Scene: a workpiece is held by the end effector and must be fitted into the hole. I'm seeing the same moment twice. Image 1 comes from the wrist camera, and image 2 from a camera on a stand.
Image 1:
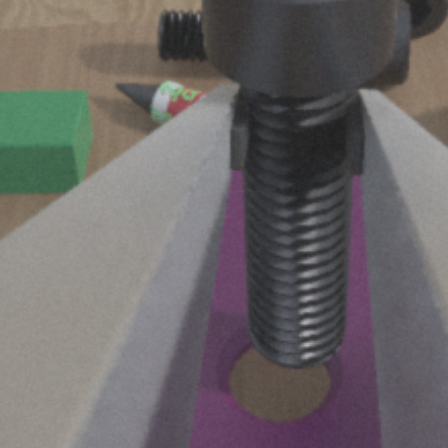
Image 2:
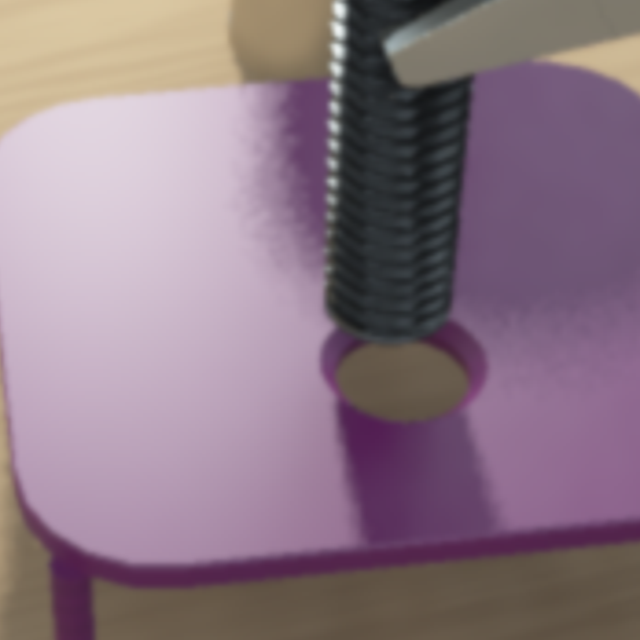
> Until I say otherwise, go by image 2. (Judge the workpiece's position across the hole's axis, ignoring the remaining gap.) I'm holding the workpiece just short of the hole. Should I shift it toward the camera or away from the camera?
I should shift it toward the camera.
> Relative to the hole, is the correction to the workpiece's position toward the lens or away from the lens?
Toward the lens
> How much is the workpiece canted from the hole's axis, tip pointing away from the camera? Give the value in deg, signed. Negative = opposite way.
0
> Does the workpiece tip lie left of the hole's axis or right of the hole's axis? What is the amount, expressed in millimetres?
2.6 mm left
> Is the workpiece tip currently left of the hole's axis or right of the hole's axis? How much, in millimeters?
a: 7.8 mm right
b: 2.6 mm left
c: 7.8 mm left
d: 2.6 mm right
b
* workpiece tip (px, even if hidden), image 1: (297, 329)
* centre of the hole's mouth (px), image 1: (279, 368)
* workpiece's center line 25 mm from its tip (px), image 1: (297, 215)
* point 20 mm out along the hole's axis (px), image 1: (277, 282)
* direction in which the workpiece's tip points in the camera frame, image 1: [0.02, 0.85, 0.52]
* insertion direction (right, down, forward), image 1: [0.03, 0.85, 0.52]
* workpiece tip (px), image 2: (386, 305)
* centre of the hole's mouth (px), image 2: (403, 362)
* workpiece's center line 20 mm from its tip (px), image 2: (396, 176)
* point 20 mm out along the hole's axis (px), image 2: (414, 238)
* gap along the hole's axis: 7.3 mm
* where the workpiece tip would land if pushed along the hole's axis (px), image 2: (383, 349)
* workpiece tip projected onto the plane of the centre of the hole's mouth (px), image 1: (297, 359)
